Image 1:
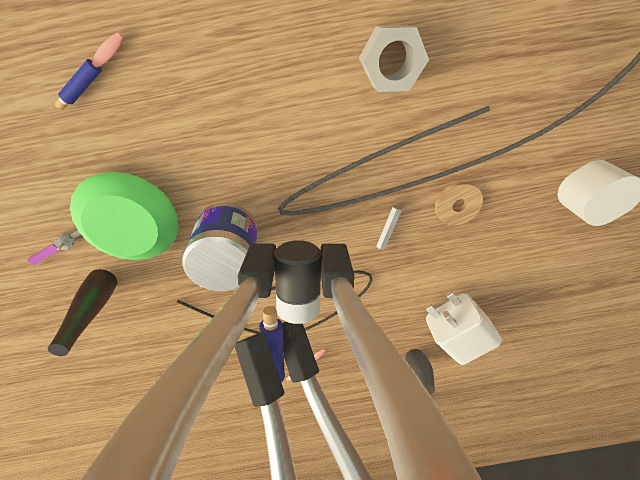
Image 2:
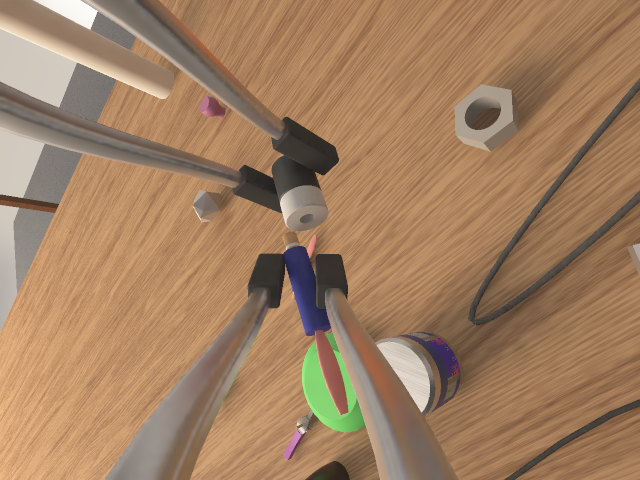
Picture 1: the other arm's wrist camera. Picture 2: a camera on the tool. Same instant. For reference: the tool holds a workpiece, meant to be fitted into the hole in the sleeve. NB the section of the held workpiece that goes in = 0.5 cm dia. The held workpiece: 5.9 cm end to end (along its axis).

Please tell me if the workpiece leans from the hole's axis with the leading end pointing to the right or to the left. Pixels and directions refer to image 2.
left

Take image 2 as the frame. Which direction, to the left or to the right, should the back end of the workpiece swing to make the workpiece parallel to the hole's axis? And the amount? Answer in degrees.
2° left

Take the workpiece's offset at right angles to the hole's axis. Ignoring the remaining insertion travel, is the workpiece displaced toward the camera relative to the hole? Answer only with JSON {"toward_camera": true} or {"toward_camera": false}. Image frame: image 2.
{"toward_camera": false}

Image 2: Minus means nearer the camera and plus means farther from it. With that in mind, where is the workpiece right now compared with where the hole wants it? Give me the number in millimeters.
+6.6 mm

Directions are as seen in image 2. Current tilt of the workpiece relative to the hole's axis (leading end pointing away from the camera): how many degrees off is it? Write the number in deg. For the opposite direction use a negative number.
-2

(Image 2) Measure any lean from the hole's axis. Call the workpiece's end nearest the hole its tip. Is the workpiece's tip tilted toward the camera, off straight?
Yes.
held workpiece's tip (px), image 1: [269, 310]
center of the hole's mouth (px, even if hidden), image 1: [298, 309]
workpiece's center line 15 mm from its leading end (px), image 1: [271, 341]
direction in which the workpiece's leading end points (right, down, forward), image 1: [0.02, -0.86, -0.51]
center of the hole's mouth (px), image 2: [307, 218]
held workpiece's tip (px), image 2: [289, 235]
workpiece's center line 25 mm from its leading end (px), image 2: [309, 301]
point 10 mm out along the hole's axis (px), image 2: [315, 243]
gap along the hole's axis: 0.3 mm
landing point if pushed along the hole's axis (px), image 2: [289, 234]
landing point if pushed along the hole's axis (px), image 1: [269, 309]

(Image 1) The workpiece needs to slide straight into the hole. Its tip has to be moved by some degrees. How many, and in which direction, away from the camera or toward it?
3 degrees, away from the camera.

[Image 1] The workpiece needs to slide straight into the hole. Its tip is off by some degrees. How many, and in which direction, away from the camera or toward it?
3 degrees, toward the camera.
